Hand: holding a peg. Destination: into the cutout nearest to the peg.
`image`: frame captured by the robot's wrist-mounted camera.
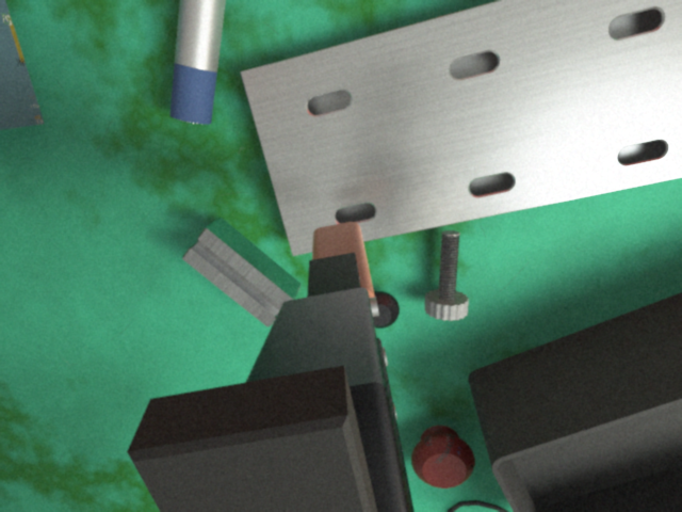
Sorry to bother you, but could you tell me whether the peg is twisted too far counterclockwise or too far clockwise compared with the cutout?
Clockwise

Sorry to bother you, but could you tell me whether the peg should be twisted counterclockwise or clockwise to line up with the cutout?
Counterclockwise

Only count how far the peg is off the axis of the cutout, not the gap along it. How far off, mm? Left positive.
5.3 mm

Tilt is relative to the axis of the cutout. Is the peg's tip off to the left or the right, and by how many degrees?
The left, 8.2°

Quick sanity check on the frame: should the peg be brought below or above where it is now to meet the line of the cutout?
Below

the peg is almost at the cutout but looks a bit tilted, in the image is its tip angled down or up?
its tip is angled up.

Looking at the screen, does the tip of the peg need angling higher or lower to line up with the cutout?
Lower
